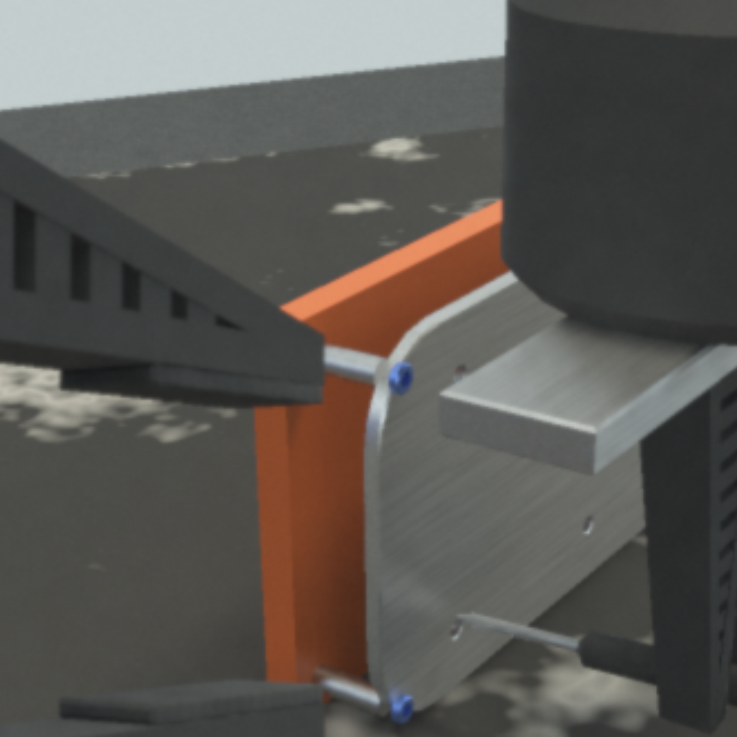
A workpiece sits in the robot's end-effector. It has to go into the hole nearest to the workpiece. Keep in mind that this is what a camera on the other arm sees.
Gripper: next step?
Swing the workpiece's rear end 4 deg down in the image and 3 deg away from the camera, pivoting on its leading end. Shift the workpiece 2.2 mm down in the image and 4.2 mm away from the camera. Then guide it straight in.

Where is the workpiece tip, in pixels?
(456, 615)

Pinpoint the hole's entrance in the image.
(456, 628)

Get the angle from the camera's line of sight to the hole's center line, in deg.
63 deg

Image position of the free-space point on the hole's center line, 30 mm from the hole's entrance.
(606, 679)

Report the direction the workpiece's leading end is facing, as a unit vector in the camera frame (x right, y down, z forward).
[-0.78, -0.19, 0.59]

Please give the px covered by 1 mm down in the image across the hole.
5.6

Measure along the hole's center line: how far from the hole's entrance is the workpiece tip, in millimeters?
1.4 mm

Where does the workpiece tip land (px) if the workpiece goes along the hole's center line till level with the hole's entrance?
(450, 613)

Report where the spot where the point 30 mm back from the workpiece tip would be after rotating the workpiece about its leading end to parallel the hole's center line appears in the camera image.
(609, 666)
